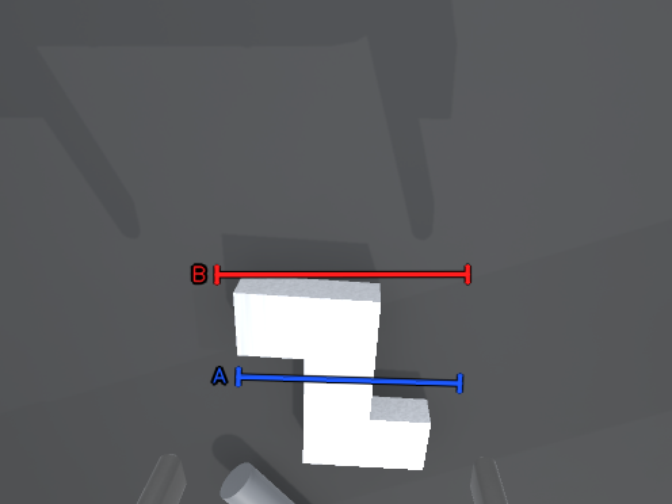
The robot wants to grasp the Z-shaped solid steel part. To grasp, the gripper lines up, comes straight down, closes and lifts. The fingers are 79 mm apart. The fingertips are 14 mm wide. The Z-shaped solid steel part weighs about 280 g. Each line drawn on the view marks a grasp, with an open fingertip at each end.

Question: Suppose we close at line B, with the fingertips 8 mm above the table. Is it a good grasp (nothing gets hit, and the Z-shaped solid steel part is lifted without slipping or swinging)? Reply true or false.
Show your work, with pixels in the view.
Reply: Open fingertips: [216, 274] and [467, 274]
Way in: clear.
The fingers overlap it by 5 mm from their tips.
They meet a corner or a slope.
That's too steep for friction to hold.
Answer: false
